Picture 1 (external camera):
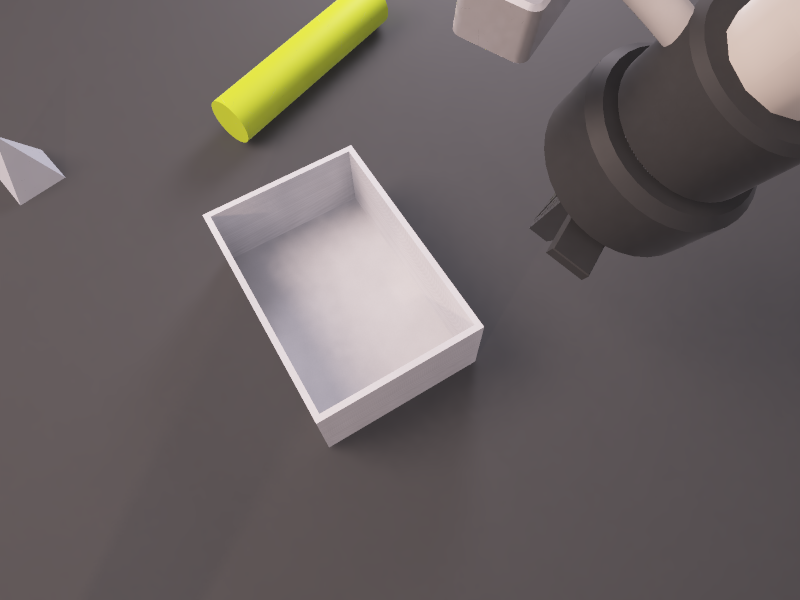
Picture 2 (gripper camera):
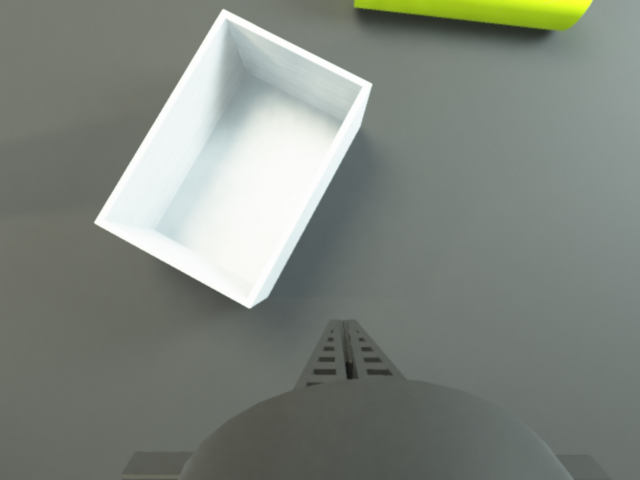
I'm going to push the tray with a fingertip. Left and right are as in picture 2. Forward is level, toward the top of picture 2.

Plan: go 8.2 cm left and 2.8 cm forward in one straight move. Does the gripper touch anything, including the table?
No.
